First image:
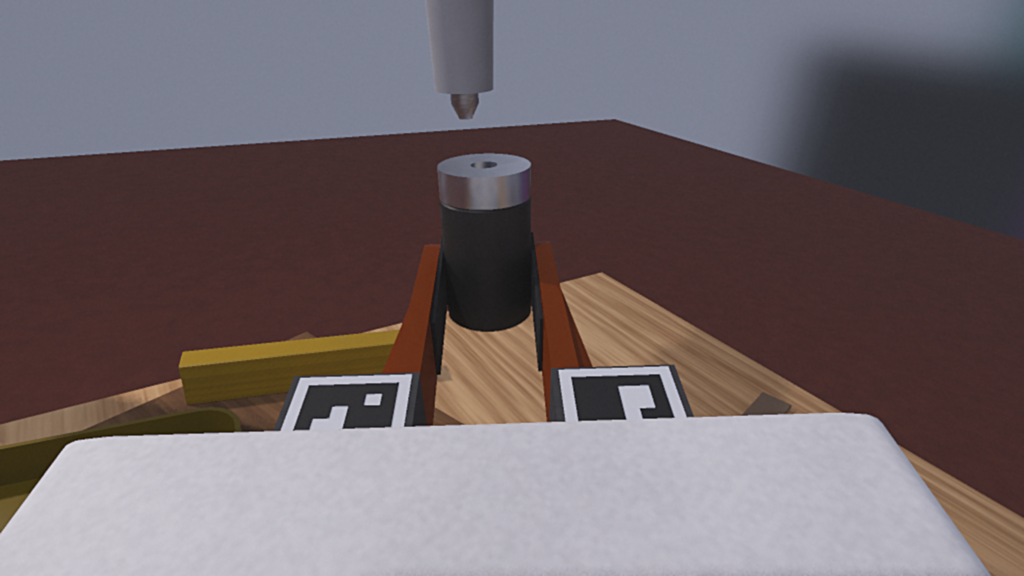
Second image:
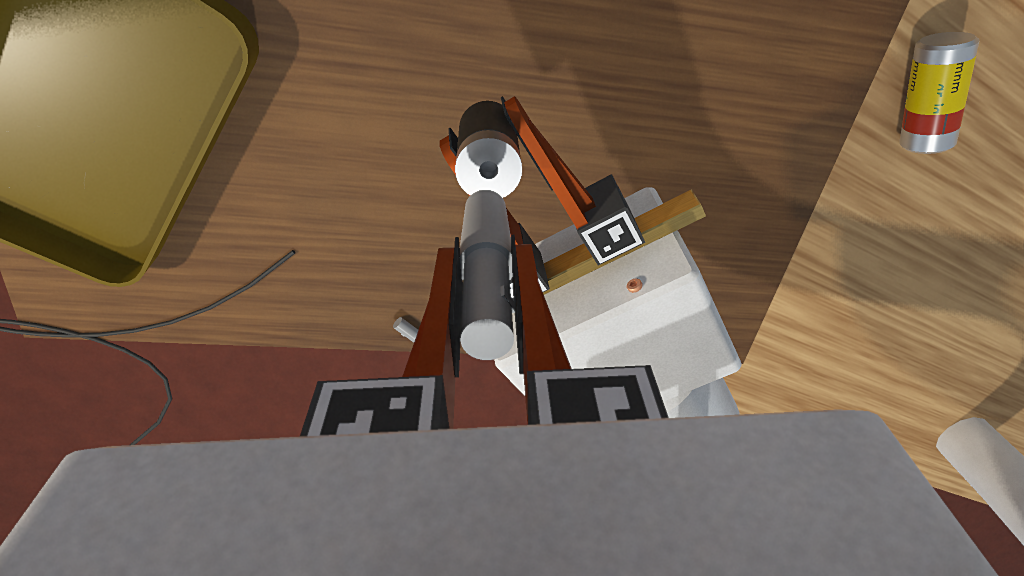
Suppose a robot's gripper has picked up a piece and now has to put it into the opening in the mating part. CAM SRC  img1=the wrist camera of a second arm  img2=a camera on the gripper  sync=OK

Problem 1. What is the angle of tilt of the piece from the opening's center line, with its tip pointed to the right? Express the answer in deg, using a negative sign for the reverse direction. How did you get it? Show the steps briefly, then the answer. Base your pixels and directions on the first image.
Tip at (465, 118)
10 mm back along its center line: (462, 56)
If it were straight, that would be at (462, 56)
The difference has a component of 0.0 px to the right
At about 6.1 px/mm, that's 0.0 / 6.1 = 0.0 mm
Its back end leans asin(0.0 / 10) = 0° that way
Answer: 0
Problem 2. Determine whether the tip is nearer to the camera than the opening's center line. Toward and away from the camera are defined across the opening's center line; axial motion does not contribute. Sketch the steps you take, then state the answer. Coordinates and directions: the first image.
The first image: tip at (465, 118), opening at (484, 164)
The second image: tip at (485, 199), opening at (488, 170)
Let g be the gap along the axis, d the offset away from the first image's camera, and s the offset to the right in the first image
s ≈ -2.9 mm
In the first image it looks 7.9 mm out along the axis: 0.97 g + 0.25 d = 7.9
In the second image it looks 7.0 mm out along the axis: 0.4 g - 0.78 d - 0.48 s = 7.0
Solving: g = 8.8 mm, d = -2.7 mm
Answer: yes
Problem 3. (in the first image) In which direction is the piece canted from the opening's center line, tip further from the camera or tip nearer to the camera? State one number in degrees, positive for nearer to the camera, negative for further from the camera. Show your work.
Tip at (465, 118)
10 mm back along its center line: (462, 56)
If it were straight, that would be at (462, 56)
The difference has a component of 0.0 px nearer to the camera
At about 0.54 px/mm, that's 0.0 / 0.54 = 0.0 mm
Its back end leans asin(0.0 / 10) = 0° that way
Answer: 0
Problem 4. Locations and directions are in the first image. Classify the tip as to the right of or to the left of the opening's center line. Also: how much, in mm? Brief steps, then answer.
Tip at (465, 118), opening at (484, 164)
Gap along the axis ≈ 8.9 mm
Pushed straight in, it lands at (468, 169)
Its miss has a component of 16.0 px to the left
Scale that way ≈ 5.54 px/mm
Offset = 16.0 / 5.54 = 2.9 mm
Answer: left, 2.9 mm
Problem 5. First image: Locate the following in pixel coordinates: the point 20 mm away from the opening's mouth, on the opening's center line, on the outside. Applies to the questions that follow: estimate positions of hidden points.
(479, 46)
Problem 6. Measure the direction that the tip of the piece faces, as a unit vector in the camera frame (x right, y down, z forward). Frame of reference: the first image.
[0.02, 0.90, 0.44]
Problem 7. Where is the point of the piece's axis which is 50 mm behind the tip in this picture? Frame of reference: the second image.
(487, 324)
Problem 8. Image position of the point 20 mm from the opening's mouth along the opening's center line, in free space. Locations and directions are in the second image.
(489, 205)
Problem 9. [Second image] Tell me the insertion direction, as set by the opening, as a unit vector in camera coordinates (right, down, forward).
[-0.04, -0.57, 0.82]
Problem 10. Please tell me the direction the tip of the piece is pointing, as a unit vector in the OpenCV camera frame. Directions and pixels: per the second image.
[-0.04, -0.57, 0.82]
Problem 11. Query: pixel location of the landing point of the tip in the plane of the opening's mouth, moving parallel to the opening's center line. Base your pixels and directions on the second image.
(485, 184)
